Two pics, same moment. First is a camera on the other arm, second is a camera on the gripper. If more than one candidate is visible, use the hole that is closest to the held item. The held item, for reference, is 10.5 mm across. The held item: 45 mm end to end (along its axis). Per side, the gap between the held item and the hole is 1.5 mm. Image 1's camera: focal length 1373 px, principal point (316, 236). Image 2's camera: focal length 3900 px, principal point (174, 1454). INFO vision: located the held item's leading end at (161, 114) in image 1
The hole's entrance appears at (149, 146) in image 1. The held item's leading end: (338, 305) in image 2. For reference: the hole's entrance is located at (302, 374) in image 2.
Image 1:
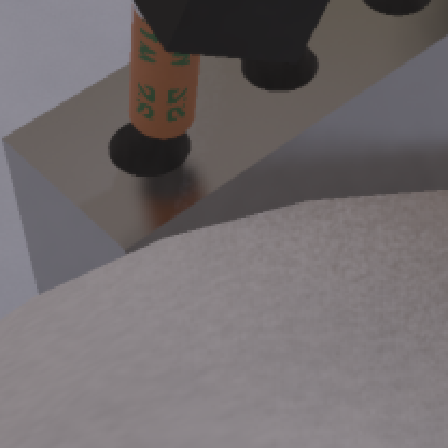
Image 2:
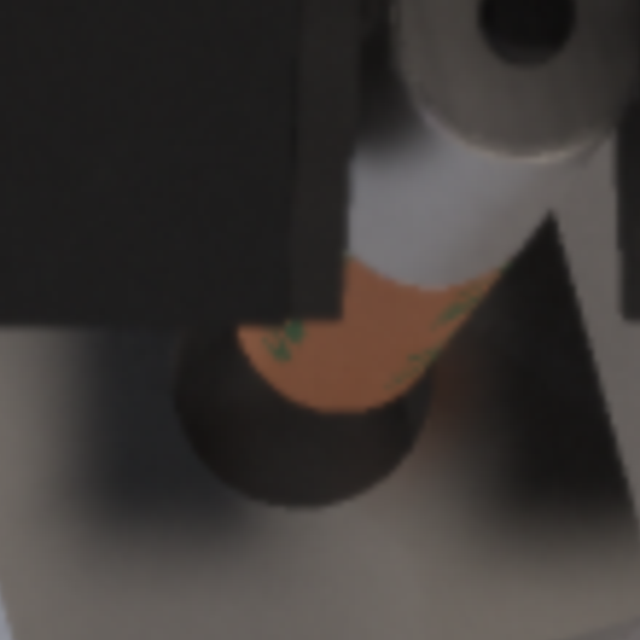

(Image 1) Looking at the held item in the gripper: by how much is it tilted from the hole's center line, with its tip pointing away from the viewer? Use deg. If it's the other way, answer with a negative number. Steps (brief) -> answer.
If it were straight, the held item would be seen about 45° from end-on
It's seen about 41° from end-on
Its rear end leans 45 - 41 = 4° toward the viewer, so its tip points away from the viewer
Final answer: 4

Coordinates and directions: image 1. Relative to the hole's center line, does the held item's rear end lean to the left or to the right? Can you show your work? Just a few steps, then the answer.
Tip at (161, 114)
10 mm back along its center line: (164, 72)
If it were straight, that would be at (156, 68)
The difference has a component of 7.2 px to the right
At about 6.53 px/mm, that's 7.2 / 6.53 = 1.1 mm
Its rear end leans asin(1.1 / 10) = 6° that way, so its tip points to the left
Final answer: Right
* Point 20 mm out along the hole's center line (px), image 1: (138, 56)
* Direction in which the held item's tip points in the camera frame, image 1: [-0.13, 0.58, 0.80]
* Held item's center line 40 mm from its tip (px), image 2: (502, 52)
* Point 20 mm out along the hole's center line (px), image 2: (316, 309)
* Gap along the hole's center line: 7.8 mm
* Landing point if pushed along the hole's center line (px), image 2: (332, 330)
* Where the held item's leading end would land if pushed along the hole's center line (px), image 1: (165, 148)

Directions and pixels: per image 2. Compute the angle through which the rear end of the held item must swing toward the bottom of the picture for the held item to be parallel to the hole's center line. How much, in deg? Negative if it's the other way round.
4
